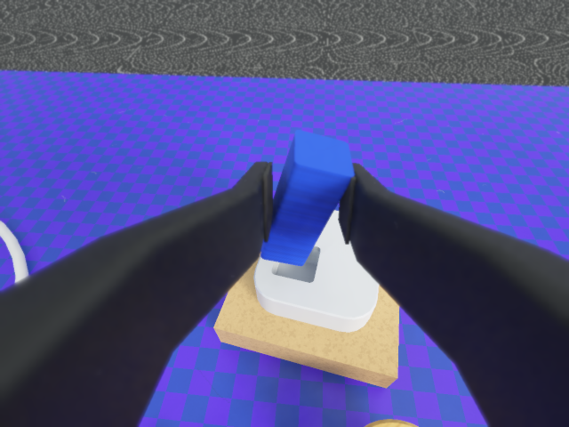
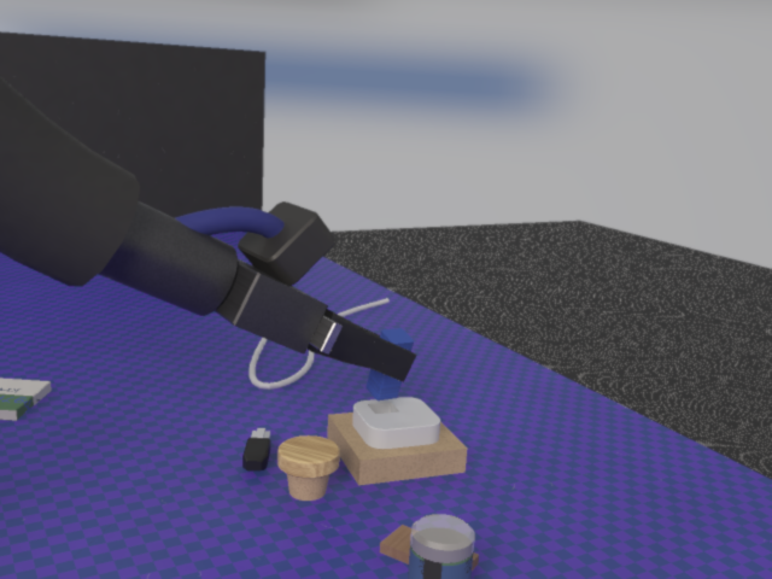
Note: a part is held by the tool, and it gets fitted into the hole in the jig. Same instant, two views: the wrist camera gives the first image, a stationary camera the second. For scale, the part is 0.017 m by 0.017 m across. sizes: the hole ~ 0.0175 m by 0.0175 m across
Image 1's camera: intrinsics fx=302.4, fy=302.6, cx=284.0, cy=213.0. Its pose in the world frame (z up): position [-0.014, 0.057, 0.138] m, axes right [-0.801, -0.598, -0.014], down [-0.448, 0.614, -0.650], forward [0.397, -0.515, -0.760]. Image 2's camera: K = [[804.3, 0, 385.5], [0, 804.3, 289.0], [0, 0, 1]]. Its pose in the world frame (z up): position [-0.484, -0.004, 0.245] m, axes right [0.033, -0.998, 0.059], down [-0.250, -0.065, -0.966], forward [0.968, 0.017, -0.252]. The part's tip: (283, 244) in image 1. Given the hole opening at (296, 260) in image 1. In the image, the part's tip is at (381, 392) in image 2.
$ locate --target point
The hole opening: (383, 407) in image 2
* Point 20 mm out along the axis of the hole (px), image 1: (297, 230)
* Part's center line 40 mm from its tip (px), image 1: (317, 166)
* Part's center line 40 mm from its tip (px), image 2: (395, 342)
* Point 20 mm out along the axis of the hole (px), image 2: (385, 380)
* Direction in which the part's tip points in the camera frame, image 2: [-0.24, 0.87, 0.43]
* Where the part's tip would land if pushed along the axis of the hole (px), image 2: (380, 404)
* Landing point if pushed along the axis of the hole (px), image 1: (283, 257)
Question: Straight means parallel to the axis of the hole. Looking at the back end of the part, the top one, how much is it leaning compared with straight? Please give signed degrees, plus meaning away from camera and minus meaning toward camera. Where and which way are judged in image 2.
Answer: -12°
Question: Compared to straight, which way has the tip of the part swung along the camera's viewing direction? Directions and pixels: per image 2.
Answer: Away from the camera
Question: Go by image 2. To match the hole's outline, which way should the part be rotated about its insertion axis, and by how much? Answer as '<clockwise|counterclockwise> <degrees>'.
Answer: clockwise 12
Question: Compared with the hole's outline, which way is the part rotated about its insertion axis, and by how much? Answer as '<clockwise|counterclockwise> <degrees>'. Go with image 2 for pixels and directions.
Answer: counterclockwise 12
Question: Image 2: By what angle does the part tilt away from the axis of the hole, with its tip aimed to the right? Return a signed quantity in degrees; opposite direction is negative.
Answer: -11
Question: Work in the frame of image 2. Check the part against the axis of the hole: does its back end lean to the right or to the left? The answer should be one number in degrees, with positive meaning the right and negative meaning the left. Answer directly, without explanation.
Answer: 11
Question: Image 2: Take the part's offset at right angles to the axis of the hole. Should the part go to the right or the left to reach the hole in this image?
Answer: The right
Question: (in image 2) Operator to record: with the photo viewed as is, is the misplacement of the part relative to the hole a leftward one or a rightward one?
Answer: Leftward
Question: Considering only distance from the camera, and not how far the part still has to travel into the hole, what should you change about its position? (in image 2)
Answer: Move it closer to the camera
